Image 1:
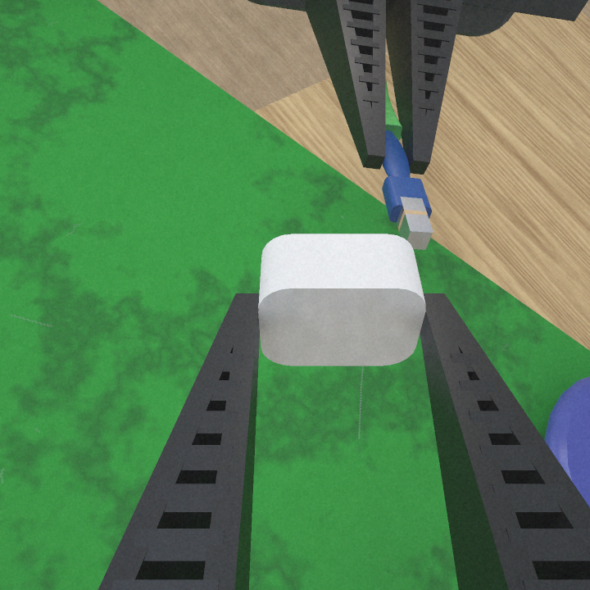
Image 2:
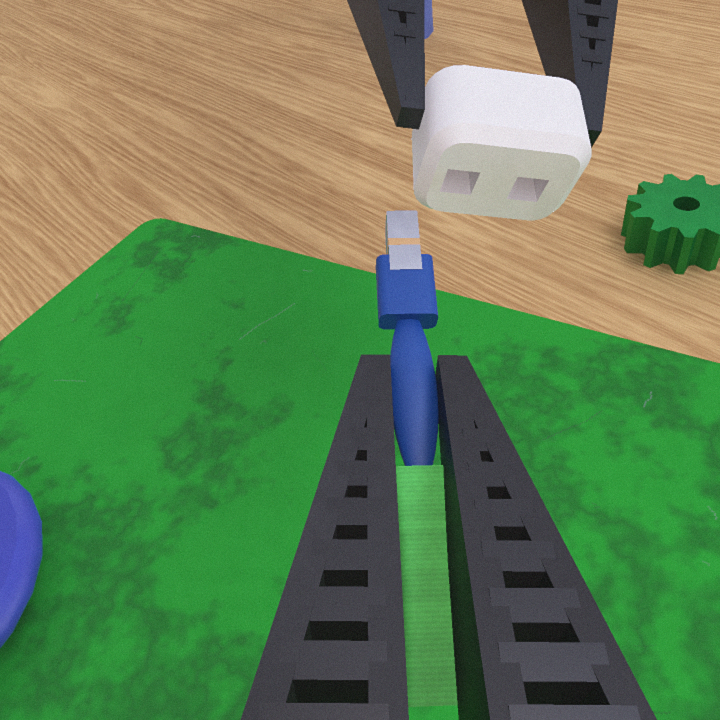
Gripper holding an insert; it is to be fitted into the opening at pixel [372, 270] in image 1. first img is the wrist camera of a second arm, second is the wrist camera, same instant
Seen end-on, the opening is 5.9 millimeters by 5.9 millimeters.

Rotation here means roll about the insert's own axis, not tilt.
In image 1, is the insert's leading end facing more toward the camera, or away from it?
toward
